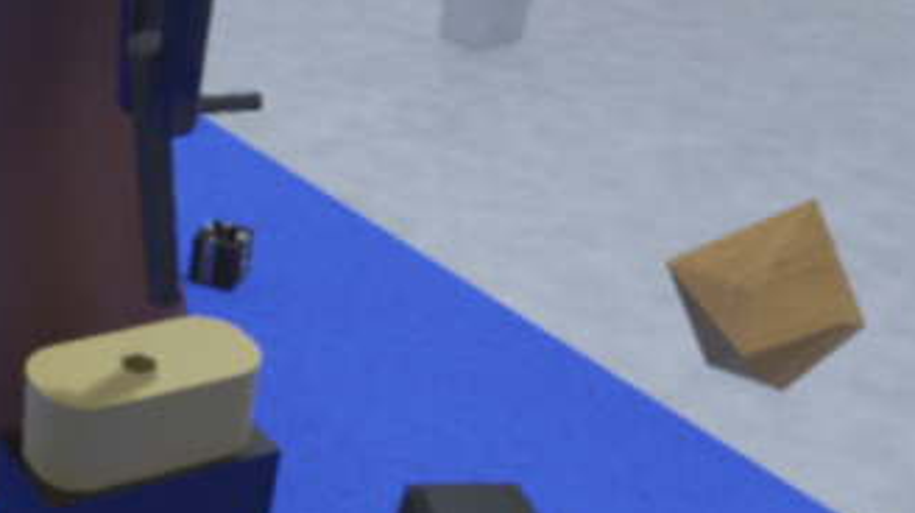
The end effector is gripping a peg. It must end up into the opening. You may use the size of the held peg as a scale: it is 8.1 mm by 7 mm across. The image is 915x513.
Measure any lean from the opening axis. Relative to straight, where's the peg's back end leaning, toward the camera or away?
It's leaning toward the camera.

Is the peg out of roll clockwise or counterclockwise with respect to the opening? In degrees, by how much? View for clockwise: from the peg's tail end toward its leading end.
Unclear from this view: somewhere between 22° clockwise and 11° counterclockwise. I'd look again from closer, or from another side.

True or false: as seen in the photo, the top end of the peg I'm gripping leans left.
True

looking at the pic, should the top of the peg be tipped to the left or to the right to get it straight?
right

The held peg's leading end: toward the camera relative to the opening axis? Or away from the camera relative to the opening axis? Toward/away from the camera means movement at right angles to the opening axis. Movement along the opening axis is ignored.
Toward

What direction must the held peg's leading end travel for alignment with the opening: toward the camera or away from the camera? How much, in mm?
Away, 1.7 mm

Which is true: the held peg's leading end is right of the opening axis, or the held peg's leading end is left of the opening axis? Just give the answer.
Right

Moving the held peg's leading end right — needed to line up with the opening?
No
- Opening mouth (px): (138, 363)
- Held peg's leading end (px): (164, 295)
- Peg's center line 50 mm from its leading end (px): (151, 106)
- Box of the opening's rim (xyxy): [121, 353, 155, 373]
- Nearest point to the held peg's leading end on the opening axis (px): (145, 289)
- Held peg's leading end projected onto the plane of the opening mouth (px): (156, 369)
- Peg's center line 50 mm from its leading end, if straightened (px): (188, 71)
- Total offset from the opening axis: 4.3 mm
